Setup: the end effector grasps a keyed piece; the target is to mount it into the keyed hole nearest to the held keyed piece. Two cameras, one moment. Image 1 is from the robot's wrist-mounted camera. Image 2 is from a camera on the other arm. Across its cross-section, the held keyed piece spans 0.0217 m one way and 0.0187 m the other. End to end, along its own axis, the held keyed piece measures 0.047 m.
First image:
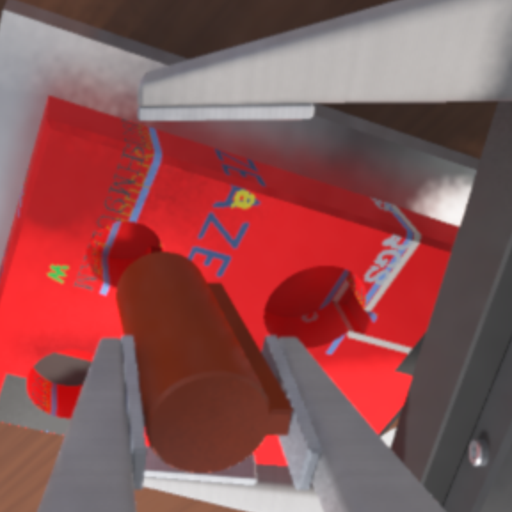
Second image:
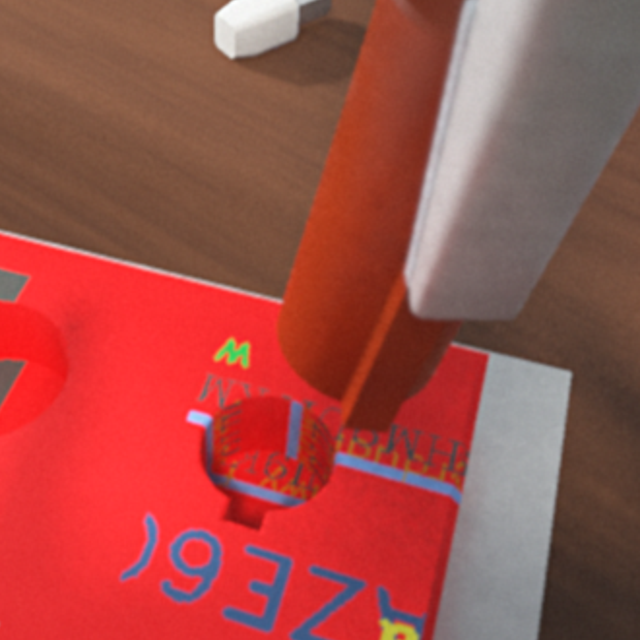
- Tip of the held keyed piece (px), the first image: (160, 293)
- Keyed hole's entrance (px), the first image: (125, 256)
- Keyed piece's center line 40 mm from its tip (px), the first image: (199, 400)
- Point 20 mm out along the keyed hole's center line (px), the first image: (130, 300)
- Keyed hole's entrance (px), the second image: (267, 448)
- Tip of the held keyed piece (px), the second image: (355, 340)
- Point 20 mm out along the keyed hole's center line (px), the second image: (274, 361)
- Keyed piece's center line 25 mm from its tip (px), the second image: (421, 186)
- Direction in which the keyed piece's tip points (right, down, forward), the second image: [-0.10, 0.63, 0.77]
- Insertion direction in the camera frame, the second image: [0.04, 0.67, 0.74]
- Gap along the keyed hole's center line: 30 mm
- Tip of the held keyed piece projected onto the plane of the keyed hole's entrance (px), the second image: (332, 480)
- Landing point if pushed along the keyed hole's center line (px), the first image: (147, 225)
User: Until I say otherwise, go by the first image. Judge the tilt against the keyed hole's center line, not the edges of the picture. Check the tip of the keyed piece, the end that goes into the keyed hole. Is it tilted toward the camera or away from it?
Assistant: Away from it
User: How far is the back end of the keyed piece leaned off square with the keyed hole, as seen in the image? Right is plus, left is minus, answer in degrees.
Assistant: 4°
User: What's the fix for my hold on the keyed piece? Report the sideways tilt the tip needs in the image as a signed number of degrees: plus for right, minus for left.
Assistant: 4°
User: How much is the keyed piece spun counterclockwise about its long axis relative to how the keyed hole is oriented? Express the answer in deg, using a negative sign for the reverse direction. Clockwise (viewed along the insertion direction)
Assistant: 17
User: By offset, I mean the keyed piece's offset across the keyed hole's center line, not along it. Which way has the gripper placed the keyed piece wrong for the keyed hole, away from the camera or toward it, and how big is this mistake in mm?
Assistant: Toward the camera, 8 mm.
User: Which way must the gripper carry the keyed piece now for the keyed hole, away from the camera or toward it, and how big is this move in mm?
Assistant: Away from the camera, 8 mm.
